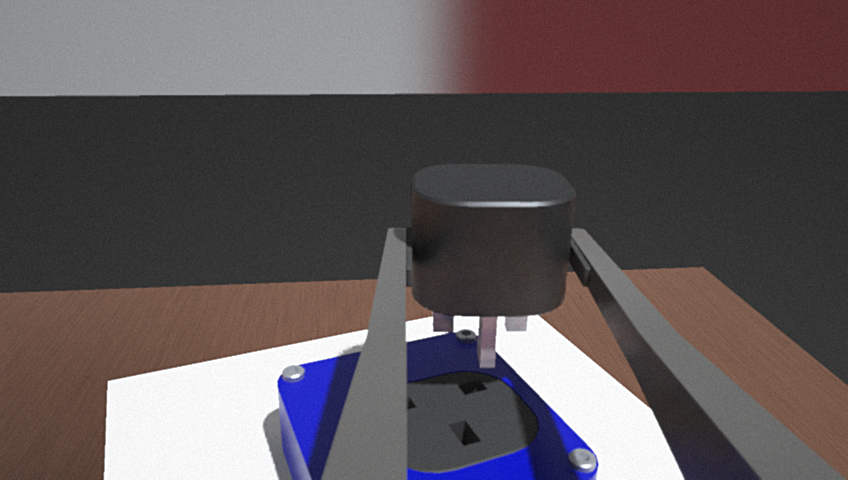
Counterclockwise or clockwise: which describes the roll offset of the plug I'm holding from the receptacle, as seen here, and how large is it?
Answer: Clockwise, 22°.

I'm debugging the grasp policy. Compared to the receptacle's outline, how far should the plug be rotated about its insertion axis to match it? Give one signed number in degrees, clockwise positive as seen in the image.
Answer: -22°

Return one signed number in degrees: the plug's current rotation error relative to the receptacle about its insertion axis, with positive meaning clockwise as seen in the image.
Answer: 22

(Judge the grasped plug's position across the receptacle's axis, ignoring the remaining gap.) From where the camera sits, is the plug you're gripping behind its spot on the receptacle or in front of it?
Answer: Behind

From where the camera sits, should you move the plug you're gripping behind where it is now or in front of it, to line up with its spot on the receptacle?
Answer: In front

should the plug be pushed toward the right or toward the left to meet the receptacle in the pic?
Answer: toward the left

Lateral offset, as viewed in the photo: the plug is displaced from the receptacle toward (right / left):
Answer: Right

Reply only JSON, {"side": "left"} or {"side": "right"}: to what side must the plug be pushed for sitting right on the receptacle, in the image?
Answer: {"side": "left"}
